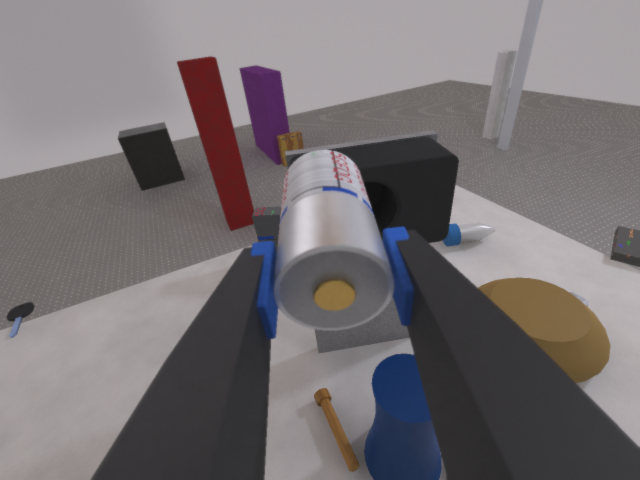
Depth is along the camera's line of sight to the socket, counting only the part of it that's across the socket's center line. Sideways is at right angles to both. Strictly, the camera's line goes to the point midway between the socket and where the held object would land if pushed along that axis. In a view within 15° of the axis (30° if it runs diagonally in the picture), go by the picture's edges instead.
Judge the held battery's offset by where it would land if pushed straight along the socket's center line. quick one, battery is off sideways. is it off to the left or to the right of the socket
to the left
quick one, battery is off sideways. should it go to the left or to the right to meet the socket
to the right
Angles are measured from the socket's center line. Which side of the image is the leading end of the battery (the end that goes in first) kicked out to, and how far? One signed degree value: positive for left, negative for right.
-5.6°
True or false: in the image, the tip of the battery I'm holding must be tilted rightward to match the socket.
False
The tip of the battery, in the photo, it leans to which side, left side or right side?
right
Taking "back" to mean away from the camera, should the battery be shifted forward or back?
back
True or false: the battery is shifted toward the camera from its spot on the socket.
True
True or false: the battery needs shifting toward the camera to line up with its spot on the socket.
False
